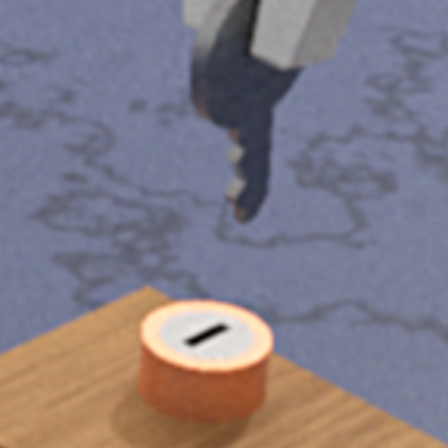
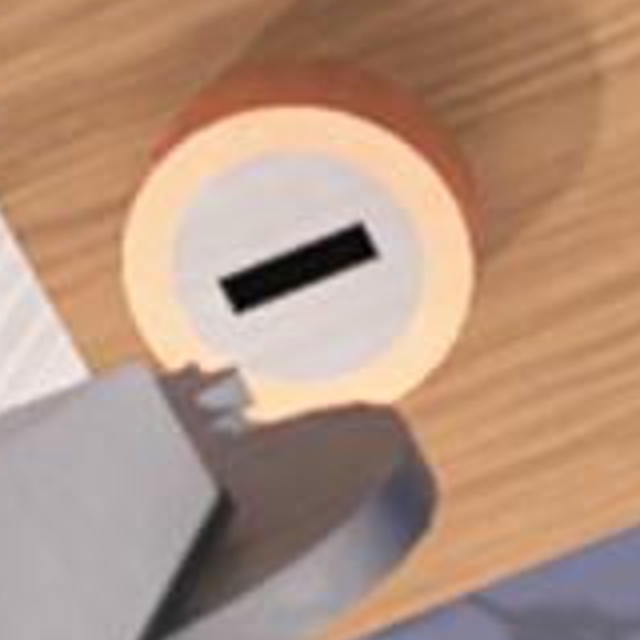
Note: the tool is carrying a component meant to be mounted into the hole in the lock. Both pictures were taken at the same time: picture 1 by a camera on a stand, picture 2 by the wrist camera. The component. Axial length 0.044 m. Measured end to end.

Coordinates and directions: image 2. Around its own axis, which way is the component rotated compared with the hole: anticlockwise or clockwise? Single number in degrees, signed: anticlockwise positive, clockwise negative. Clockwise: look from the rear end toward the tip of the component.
1
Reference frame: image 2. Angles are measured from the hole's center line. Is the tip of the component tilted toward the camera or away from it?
away
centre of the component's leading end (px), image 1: (244, 218)
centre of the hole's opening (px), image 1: (206, 335)
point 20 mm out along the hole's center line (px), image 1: (216, 220)
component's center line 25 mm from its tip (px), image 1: (251, 82)
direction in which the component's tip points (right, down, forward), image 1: [-0.03, 0.88, 0.48]
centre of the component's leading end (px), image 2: (182, 386)
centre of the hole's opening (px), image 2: (298, 268)
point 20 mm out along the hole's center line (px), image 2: (264, 400)
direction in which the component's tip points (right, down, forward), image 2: [-0.25, -0.23, 0.94]
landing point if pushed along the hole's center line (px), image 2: (224, 254)
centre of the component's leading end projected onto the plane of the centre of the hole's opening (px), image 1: (233, 334)
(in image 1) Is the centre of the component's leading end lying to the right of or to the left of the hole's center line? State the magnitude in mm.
right, 4.1 mm
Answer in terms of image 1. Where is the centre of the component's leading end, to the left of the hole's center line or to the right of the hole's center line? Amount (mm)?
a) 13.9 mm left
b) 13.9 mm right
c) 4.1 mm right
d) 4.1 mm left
c
